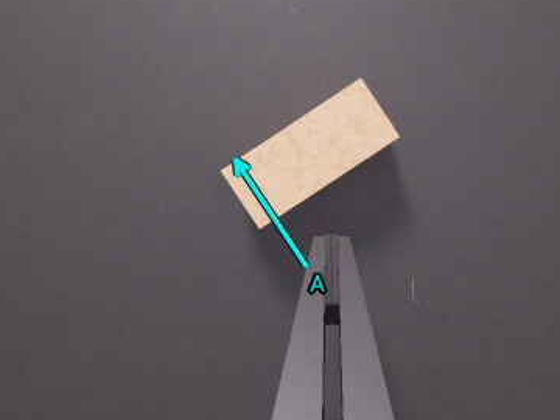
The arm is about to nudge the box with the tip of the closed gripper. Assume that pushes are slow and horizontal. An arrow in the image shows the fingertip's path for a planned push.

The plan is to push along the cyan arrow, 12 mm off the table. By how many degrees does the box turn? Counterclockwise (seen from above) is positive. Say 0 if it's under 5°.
-42

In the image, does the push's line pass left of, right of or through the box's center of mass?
Left of it

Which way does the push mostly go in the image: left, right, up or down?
up

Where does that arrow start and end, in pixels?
From [306, 265] to [235, 160]
